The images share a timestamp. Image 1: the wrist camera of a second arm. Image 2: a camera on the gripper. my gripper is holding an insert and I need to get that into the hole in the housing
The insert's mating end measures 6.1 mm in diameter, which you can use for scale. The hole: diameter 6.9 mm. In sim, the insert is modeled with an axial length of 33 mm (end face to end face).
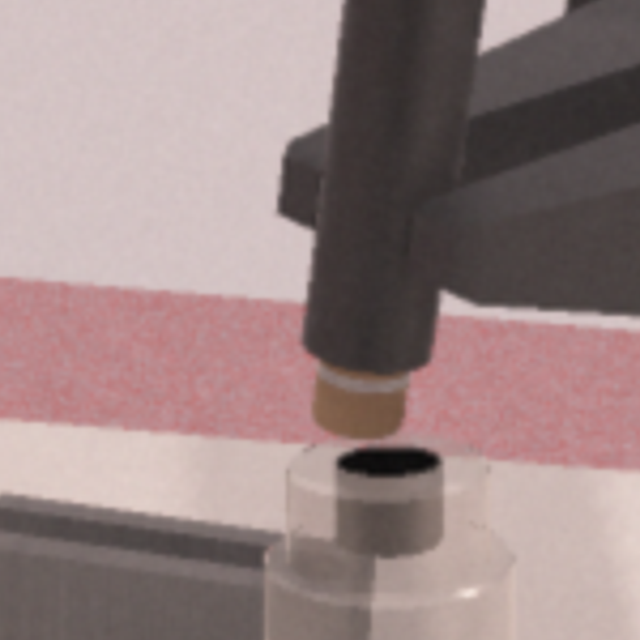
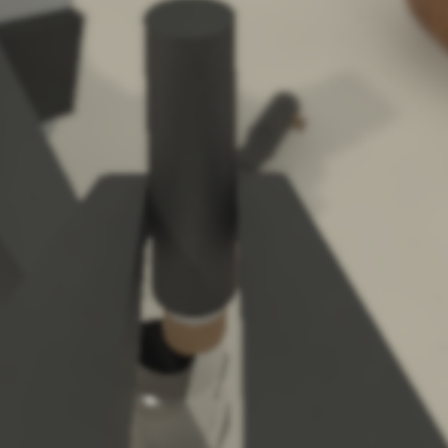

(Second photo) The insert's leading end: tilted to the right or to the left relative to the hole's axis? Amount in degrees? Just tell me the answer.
right, 12.2°

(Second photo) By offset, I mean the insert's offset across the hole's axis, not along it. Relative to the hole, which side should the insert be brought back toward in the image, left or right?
Left

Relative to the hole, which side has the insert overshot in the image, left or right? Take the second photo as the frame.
Right

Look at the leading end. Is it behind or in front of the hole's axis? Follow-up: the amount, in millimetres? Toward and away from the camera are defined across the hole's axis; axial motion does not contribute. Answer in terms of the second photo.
0 mm
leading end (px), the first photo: (356, 420)
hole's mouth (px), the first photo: (388, 460)
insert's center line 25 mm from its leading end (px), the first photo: (408, 45)
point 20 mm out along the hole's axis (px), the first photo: (387, 150)
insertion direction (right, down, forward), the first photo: [0.00, 0.99, 0.13]
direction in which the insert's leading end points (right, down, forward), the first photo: [-0.14, 0.95, 0.29]
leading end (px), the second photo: (195, 331)
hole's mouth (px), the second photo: (162, 345)
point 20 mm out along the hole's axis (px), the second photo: (202, 167)
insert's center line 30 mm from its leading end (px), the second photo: (190, 47)
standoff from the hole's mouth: 2 mm
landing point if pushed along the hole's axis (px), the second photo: (191, 349)
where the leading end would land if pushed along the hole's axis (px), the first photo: (357, 452)

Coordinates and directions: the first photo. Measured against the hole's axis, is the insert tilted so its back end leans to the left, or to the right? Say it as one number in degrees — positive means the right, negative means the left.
7.7

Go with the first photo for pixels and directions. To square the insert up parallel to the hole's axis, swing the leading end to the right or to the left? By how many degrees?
right, 7.7°
